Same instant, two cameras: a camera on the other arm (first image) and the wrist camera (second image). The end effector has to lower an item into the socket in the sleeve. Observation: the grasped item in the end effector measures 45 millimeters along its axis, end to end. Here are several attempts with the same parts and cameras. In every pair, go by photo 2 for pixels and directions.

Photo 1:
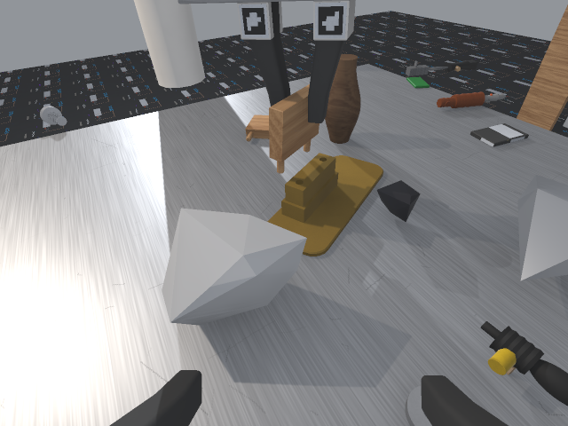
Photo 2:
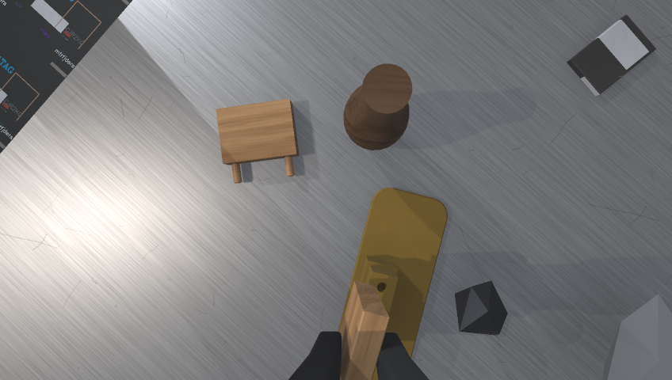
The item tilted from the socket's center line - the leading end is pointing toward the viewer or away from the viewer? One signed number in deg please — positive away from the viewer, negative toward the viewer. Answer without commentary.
-1

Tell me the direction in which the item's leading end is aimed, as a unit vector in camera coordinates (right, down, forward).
[-0.04, -0.02, 1.00]

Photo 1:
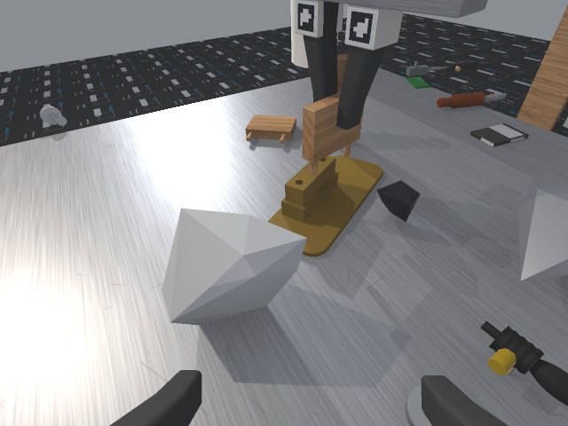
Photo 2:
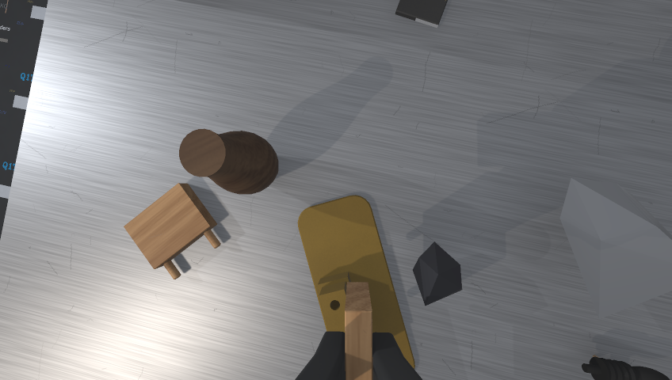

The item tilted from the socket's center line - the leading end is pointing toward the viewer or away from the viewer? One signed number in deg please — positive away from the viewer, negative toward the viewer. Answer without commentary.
0

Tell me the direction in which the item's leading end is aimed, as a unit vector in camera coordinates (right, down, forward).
[0.06, 0.01, 1.00]

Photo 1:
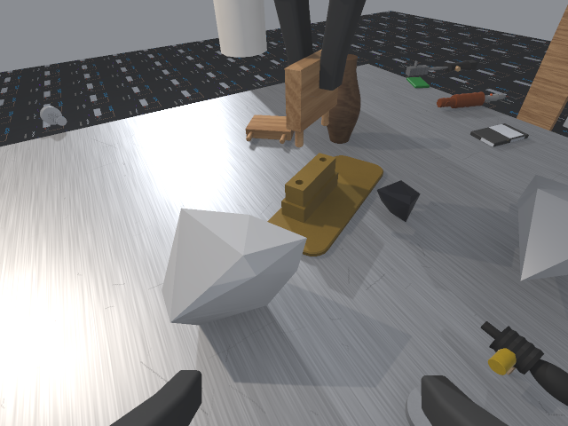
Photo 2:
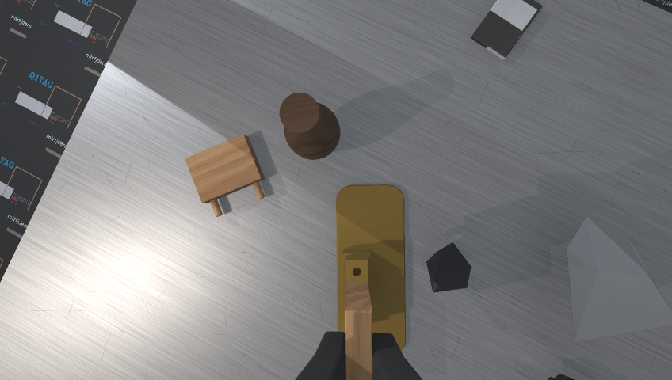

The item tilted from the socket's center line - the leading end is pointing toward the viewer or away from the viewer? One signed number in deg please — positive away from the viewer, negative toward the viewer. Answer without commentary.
0

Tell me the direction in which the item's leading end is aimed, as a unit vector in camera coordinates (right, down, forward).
[0.06, 0.01, 1.00]

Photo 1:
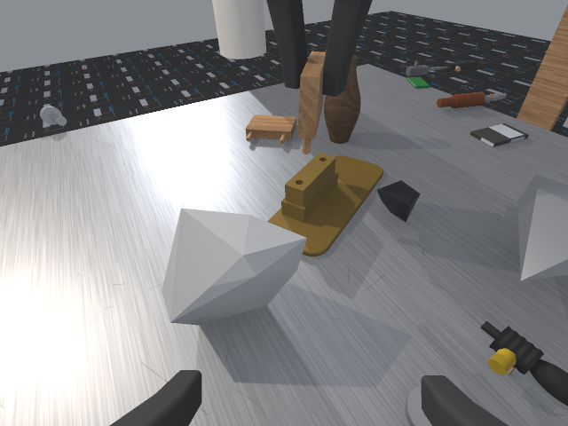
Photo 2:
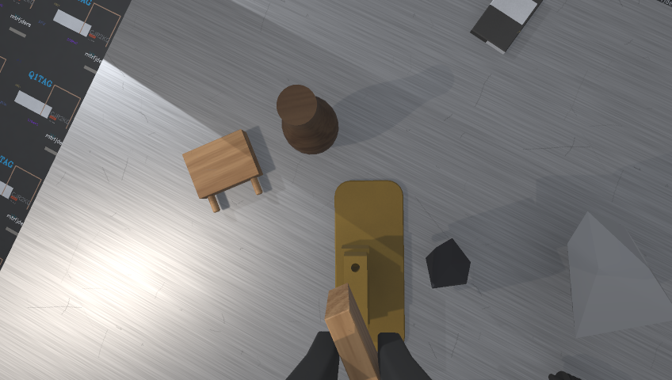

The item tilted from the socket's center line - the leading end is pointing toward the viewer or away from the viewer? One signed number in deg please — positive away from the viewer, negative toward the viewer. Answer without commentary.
2

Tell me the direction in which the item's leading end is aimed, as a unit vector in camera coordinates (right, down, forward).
[0.02, 0.04, 1.00]
